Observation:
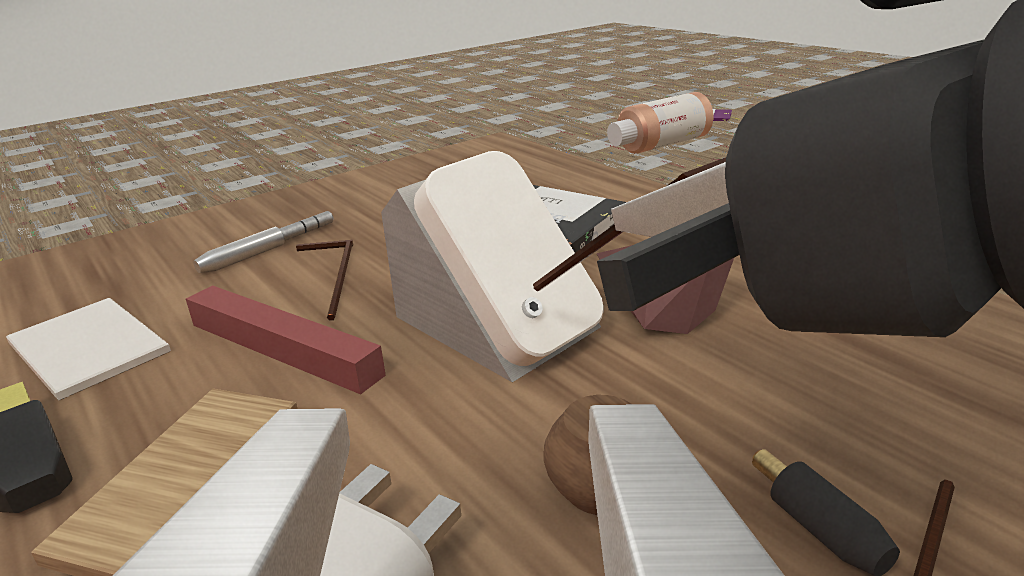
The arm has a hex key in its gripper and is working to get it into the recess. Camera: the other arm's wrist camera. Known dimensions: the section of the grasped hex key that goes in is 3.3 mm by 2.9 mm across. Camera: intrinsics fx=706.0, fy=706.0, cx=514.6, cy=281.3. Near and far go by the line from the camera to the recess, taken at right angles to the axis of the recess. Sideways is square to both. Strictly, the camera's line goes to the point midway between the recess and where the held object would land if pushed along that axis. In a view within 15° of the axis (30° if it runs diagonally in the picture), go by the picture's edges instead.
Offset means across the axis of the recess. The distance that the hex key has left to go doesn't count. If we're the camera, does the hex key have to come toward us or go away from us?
away from us

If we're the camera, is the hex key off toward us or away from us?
toward us

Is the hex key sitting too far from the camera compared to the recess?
No

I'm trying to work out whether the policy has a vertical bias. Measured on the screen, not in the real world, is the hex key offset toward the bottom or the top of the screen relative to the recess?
Top

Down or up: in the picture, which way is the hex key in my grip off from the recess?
up

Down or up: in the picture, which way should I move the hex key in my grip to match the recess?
down
